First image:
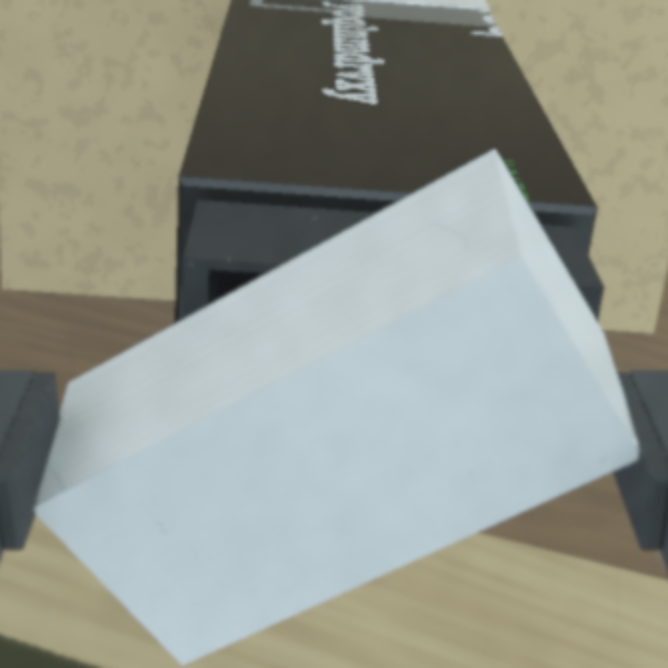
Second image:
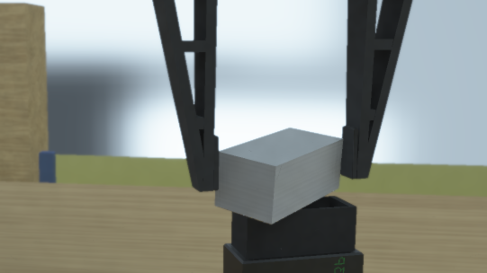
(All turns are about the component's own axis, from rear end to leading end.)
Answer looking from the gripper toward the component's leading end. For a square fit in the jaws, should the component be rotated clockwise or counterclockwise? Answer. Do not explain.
Clockwise
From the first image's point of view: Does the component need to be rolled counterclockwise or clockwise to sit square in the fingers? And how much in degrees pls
31.7° clockwise
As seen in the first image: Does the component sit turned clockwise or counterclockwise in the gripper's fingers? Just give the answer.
Counterclockwise
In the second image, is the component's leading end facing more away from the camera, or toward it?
Away
